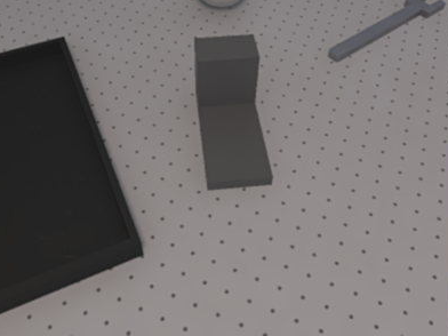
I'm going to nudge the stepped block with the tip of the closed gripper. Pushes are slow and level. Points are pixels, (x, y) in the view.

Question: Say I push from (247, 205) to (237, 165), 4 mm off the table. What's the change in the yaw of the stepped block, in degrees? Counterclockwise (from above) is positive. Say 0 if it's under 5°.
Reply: 0
